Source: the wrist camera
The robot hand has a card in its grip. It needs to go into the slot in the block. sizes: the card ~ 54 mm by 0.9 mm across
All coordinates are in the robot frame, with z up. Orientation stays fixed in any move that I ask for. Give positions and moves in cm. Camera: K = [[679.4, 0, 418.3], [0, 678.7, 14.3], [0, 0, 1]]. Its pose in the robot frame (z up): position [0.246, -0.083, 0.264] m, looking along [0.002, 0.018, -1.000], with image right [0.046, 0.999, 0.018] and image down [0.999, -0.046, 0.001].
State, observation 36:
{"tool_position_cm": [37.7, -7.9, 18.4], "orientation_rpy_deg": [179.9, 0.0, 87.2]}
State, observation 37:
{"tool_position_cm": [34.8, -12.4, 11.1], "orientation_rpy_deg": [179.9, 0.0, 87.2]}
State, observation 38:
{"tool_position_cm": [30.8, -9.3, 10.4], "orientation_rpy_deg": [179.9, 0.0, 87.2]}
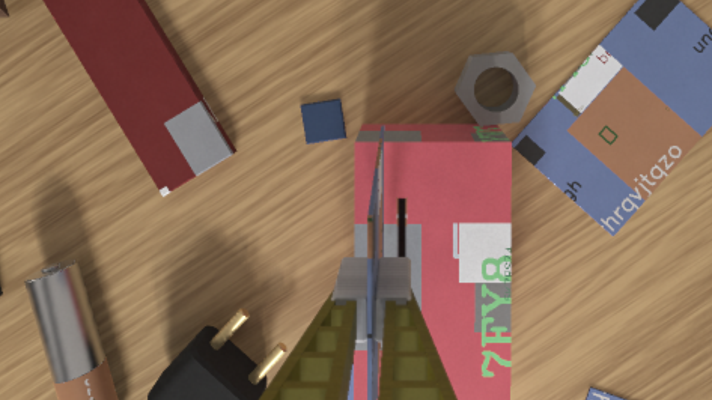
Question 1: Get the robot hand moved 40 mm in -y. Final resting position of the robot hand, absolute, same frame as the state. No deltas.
[30.8, -13.3, 10.4]

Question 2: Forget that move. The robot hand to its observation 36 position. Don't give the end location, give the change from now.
[6.9, 1.4, 8.0]

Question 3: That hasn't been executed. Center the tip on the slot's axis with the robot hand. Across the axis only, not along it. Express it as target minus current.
[2.7, 0.5, 0.0]
